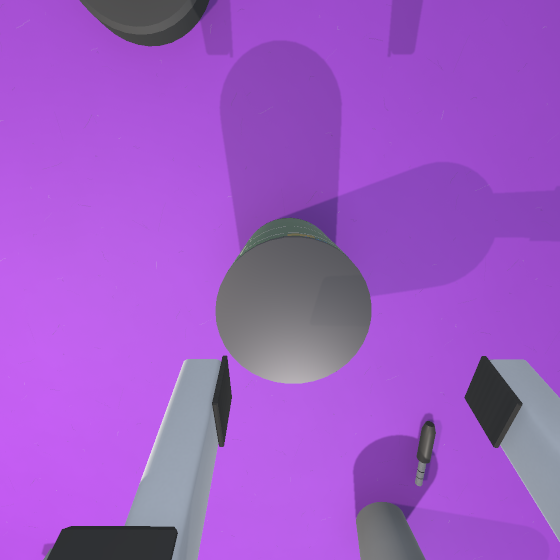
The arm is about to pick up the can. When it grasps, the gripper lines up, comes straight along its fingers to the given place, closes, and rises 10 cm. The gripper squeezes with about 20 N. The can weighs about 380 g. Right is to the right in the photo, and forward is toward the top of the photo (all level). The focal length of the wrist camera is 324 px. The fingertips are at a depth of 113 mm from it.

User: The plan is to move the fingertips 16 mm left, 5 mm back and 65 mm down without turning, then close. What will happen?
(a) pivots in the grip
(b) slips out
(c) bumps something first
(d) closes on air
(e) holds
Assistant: e
